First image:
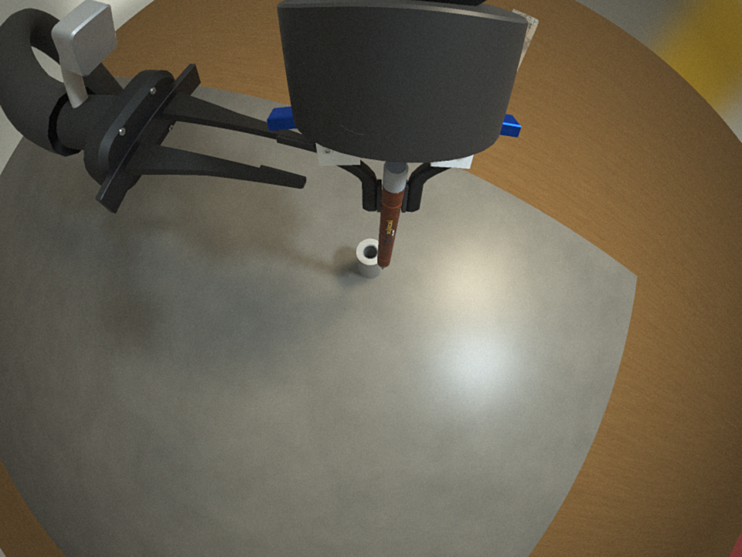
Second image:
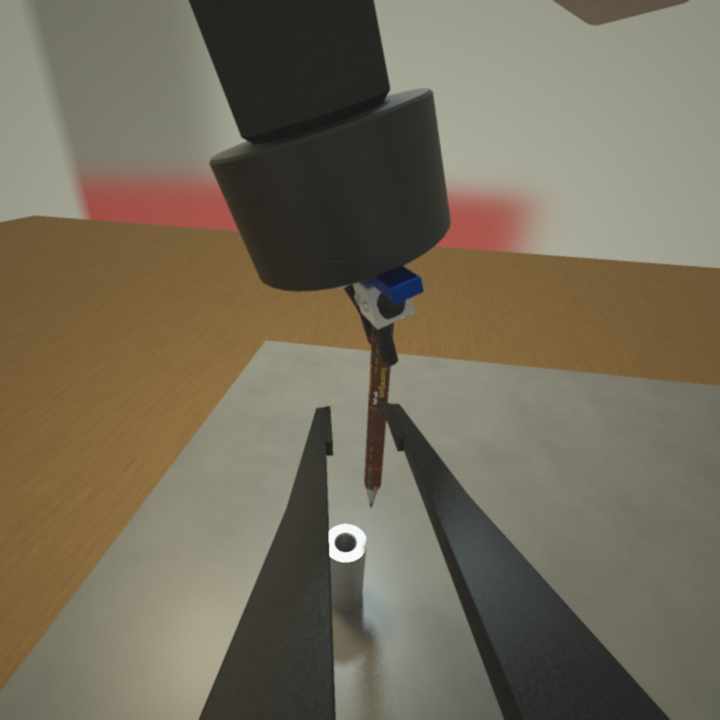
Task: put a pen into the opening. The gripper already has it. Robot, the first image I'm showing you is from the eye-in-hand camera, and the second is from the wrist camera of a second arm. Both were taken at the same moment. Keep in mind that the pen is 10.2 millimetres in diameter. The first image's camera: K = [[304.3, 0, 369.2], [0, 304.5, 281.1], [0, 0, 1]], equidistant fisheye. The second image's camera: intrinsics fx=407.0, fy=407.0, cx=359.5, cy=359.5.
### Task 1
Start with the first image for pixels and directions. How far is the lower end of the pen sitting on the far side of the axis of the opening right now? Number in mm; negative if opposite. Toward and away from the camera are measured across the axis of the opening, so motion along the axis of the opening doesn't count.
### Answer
-18.6

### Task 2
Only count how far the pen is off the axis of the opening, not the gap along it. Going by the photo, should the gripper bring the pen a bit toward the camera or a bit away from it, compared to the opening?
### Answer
A bit away from the camera, 18.6 mm.

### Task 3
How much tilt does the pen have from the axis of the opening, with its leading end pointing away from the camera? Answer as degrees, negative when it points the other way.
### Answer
-1
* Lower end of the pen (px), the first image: (382, 268)
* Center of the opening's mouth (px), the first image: (370, 251)
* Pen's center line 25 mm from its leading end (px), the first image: (383, 259)
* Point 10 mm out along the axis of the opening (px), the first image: (370, 247)
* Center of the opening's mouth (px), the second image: (345, 542)
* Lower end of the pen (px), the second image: (371, 507)
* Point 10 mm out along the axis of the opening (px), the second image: (346, 530)
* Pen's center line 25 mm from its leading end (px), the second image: (373, 476)
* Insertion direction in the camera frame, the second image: [-0.05, 0.88, 0.48]
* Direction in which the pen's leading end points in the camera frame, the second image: [-0.03, 0.88, 0.48]
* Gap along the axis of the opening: 11.4 mm
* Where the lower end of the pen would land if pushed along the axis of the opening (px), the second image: (369, 520)
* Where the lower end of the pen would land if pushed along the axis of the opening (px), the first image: (382, 272)

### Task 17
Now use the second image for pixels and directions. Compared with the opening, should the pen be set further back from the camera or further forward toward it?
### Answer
Further forward

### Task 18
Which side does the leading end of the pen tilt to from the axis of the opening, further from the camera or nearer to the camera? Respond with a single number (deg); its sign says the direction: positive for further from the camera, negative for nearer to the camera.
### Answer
0
